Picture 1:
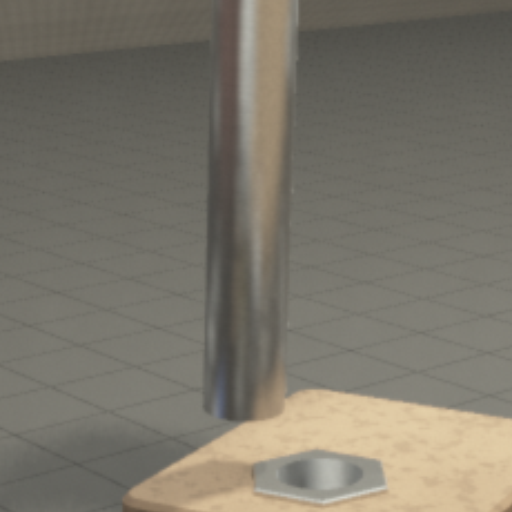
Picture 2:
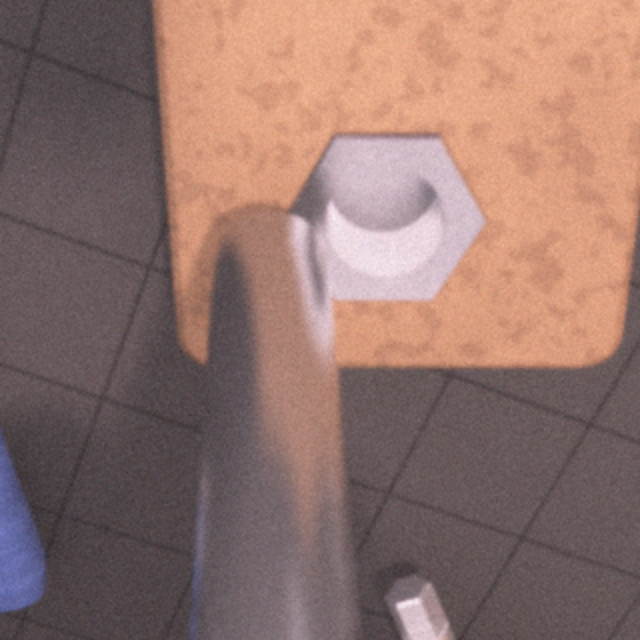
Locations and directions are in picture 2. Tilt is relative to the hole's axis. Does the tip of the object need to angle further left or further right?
Further right
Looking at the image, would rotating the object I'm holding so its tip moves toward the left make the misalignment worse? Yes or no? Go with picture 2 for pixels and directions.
Yes
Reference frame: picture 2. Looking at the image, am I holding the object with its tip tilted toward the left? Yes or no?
Yes
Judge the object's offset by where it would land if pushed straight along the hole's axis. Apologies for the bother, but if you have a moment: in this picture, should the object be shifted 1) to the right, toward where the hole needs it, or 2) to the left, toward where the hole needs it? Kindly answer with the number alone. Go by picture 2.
1
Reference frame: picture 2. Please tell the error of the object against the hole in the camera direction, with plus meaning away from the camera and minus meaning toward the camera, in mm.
+1.3 mm
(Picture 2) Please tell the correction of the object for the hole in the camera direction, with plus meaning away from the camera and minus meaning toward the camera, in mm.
-1.3 mm
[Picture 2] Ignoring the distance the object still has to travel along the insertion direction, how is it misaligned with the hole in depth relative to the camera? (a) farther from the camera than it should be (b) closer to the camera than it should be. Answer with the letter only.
a
